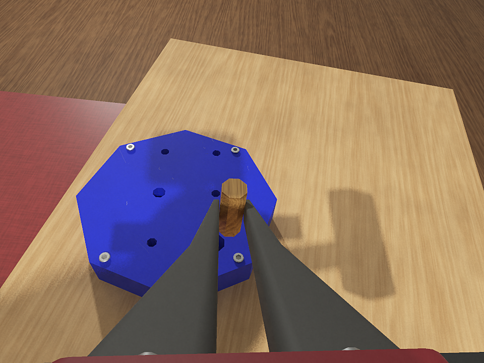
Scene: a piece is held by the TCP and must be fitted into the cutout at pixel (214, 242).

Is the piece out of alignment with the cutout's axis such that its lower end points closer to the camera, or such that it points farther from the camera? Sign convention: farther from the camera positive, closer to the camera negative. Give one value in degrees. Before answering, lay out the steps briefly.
Lower end at (229, 227)
30 mm back along its center line: (234, 190)
If it were straight, that would be at (232, 192)
The difference has a component of 1.8 px farther from the camera
At about 1.72 px/mm, that's 1.8 / 1.72 = 1.0 mm
Its top leans asin(1.0 / 30) = 2° that way, so its lower end points closer to the camera
Final answer: -2

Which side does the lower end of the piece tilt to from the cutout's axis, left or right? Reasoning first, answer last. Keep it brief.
Lower end at (229, 227)
30 mm back along its center line: (234, 190)
If it were straight, that would be at (232, 192)
The difference has a component of 2.2 px right
At about 2.17 px/mm, that's 2.2 / 2.17 = 1.0 mm
Its top leans asin(1.0 / 30) = 2° that way, so its lower end points left
Final answer: left

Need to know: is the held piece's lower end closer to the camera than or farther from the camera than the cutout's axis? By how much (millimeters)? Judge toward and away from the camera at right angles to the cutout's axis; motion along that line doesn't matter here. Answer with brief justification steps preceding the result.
Lower end at (229, 227), cutout at (214, 242)
Gap along the axis ≈ 38.6 mm
Pushed straight in, it lands at (226, 260)
Its miss has a component of 17.5 px closer to the camera
Scale that way ≈ 1.45 px/mm
Offset = 17.5 / 1.45 = 12.1 mm
Final answer: 12.1 mm closer
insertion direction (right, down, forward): [-0.07, 0.63, 0.77]
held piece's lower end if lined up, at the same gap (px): (215, 207)
